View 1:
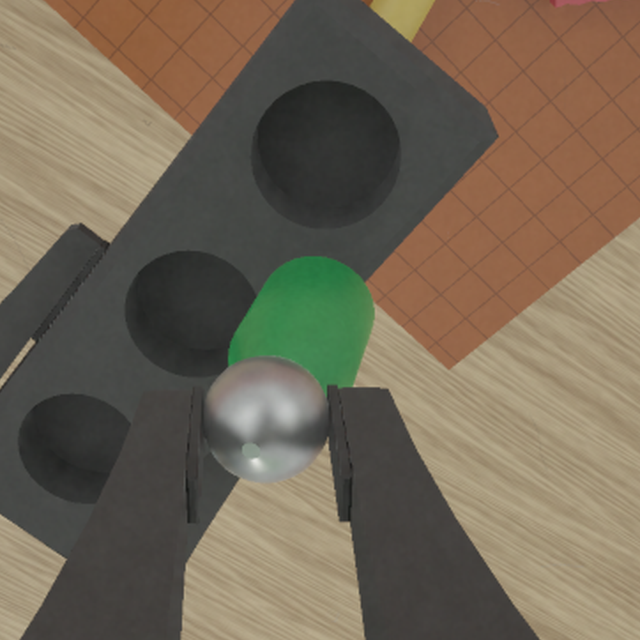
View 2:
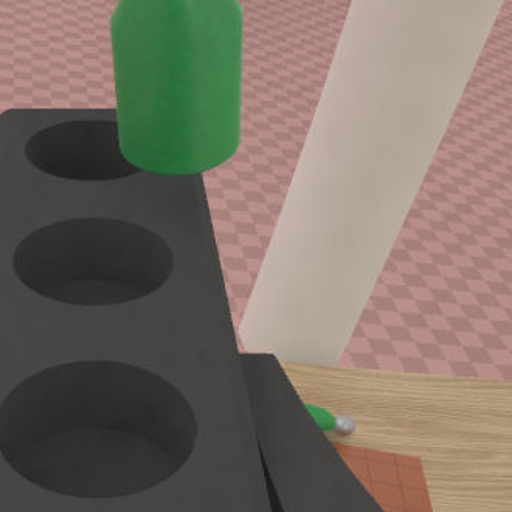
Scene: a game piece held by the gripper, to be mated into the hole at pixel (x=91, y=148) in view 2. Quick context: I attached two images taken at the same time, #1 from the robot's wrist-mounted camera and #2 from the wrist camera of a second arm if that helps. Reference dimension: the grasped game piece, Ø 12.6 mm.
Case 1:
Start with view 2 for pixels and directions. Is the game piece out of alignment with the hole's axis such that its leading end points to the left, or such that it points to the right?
Right

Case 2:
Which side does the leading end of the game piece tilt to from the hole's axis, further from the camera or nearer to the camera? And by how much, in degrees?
6° further

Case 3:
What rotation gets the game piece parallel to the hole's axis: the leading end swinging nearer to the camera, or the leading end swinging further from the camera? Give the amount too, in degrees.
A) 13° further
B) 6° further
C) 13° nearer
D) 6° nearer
D

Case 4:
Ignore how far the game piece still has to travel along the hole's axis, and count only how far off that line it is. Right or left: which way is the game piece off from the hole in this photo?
It's off to the right.

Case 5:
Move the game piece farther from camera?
Yes

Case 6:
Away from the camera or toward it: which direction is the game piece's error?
Toward the camera.
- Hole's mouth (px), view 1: (325, 157)
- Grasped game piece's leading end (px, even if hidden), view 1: (317, 309)
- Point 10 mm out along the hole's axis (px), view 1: (321, 183)
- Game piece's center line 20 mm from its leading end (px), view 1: (277, 393)
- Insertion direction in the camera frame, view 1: [0.12, -0.45, 0.88]
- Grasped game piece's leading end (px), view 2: (179, 144)
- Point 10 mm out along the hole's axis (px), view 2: (92, 67)
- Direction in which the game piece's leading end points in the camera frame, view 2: [0.10, 0.70, 0.71]
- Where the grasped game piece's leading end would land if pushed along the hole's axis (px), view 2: (175, 197)
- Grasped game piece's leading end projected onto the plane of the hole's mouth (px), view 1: (319, 288)

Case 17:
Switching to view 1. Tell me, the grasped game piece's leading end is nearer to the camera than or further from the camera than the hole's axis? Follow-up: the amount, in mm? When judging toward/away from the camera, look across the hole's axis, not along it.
15.0 mm further

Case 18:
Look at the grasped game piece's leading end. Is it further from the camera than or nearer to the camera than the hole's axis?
Further

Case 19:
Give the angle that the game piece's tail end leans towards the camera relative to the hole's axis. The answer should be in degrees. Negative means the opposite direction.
-2

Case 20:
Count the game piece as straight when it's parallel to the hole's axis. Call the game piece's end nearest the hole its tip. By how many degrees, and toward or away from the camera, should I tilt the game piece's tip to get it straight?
2 degrees, away from the camera.
